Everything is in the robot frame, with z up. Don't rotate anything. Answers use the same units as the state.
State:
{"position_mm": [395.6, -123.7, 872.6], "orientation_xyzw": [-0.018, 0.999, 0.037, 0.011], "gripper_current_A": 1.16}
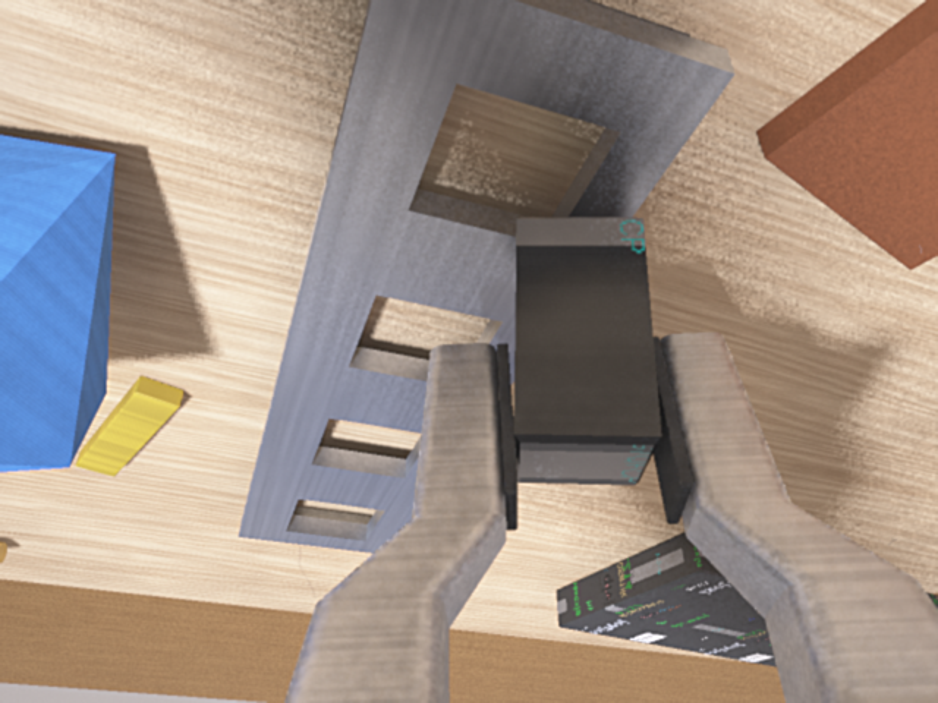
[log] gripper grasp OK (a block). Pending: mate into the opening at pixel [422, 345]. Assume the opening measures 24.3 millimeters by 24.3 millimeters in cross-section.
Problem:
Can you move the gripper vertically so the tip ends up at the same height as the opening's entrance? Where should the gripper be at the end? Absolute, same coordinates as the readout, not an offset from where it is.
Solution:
[395.6, -123.7, 869.1]
